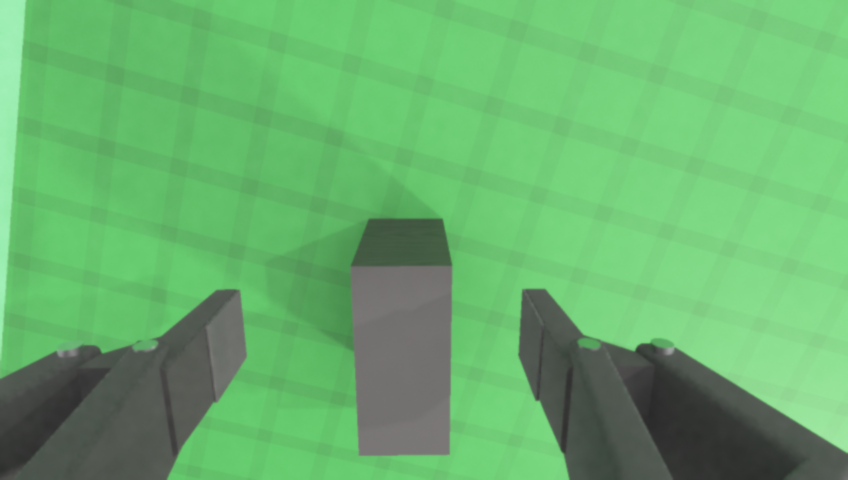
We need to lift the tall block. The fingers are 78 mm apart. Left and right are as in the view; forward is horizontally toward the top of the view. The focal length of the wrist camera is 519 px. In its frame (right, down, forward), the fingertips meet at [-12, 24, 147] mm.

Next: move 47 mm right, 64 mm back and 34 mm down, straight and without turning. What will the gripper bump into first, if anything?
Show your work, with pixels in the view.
Path of the gripper's tip: [382, 323] to [516, 439]
Height above the table: 82 mm to 48 mm
After 52 mm, a finger hits the tall block at [355, 378].
Answer: The tall block

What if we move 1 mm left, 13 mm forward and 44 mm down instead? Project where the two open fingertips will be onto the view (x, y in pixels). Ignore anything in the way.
[278, 236] and [496, 236]

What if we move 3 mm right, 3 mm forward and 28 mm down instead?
[280, 280] and [514, 280]

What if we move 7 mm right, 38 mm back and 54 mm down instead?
[313, 352] and [507, 351]
